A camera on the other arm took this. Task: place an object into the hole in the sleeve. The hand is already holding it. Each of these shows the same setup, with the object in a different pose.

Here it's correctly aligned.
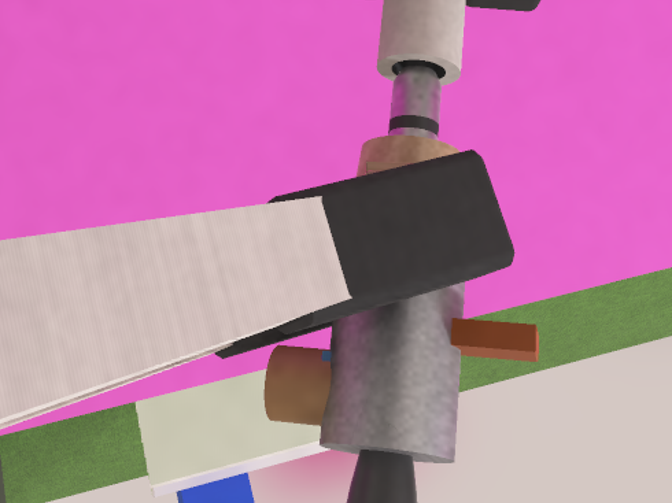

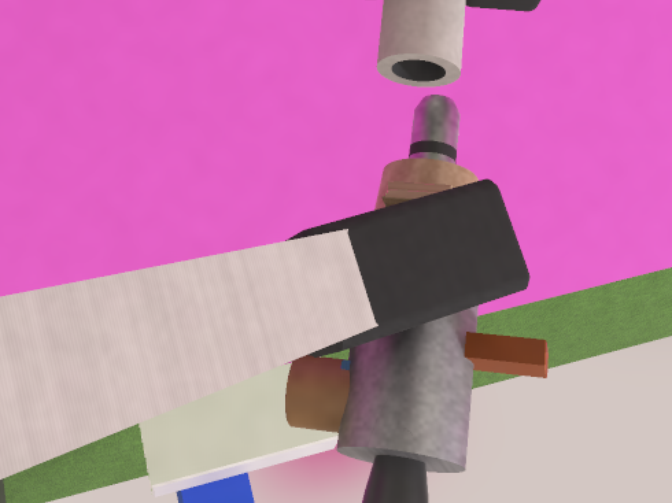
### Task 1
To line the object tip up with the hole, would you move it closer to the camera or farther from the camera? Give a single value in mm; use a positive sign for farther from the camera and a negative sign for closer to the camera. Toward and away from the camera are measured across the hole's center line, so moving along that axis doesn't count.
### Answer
-6.3
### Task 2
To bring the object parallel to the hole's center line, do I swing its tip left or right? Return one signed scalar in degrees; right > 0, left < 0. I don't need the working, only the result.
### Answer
-2
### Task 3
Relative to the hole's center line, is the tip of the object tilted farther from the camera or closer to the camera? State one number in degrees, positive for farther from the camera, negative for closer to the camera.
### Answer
3
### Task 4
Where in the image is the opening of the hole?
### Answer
(418, 70)
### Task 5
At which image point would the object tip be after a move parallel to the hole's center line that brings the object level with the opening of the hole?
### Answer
(438, 99)

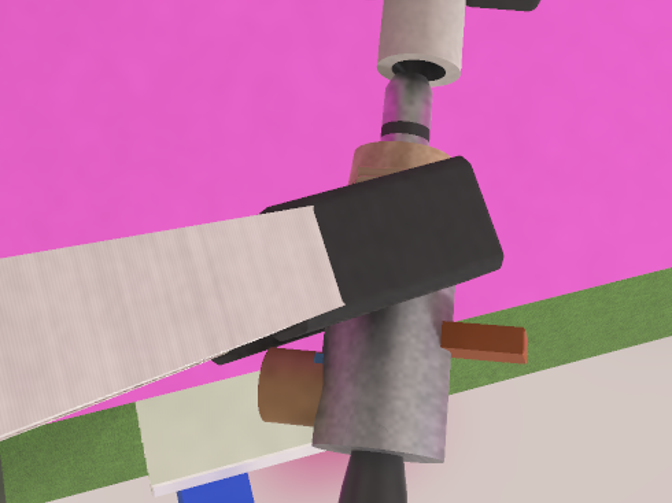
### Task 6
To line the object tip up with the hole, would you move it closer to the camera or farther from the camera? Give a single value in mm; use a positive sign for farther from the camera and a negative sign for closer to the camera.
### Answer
-1.6
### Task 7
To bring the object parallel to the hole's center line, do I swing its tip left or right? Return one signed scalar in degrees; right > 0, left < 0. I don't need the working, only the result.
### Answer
0
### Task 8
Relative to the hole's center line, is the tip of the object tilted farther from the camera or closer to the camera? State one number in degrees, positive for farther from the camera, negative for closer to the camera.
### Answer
0
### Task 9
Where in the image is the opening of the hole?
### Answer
(418, 70)
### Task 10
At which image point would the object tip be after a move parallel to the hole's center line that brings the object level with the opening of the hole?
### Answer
(410, 77)
